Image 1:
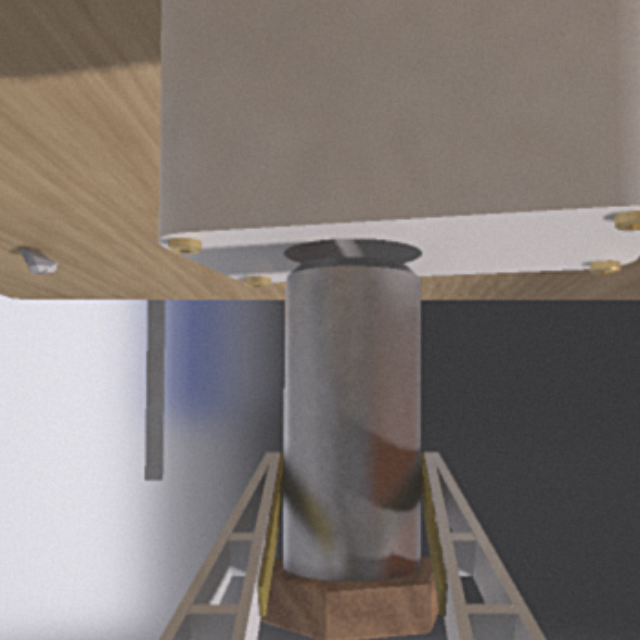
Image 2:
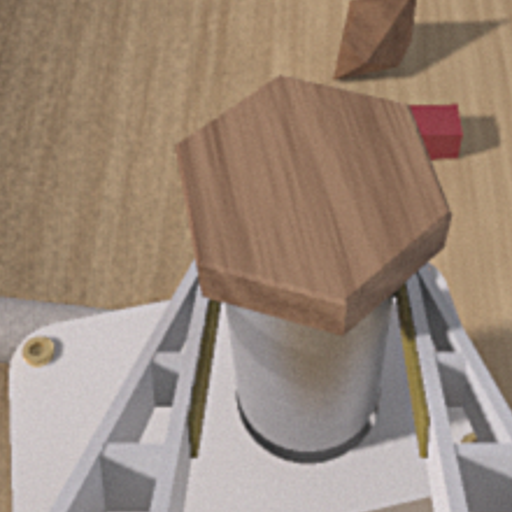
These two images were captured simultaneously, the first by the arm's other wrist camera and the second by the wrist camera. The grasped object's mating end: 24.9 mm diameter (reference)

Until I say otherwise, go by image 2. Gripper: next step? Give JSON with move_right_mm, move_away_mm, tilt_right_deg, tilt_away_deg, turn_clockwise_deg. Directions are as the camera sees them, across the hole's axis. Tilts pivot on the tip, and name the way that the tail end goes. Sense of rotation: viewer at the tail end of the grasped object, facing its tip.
{"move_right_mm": 0.0, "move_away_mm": -0.1, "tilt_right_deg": 0, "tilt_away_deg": 0, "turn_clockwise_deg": 0}
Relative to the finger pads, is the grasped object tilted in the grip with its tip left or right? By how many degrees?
0°
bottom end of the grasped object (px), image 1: [353, 269]
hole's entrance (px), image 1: [352, 254]
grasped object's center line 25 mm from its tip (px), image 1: [352, 403]
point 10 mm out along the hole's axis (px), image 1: [352, 308]
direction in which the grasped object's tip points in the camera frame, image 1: [0.00, -1.00, 0.06]
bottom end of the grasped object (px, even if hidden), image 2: [308, 385]
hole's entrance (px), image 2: [308, 391]
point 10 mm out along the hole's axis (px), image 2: [308, 368]
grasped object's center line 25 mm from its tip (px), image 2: [308, 319]
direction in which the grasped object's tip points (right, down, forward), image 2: [0.00, 0.62, 0.79]
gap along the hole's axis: 2.7 mm
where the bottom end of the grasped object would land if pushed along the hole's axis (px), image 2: [308, 391]
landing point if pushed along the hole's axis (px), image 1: [353, 254]
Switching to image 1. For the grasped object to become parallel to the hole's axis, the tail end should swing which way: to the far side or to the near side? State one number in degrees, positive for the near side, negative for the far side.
0
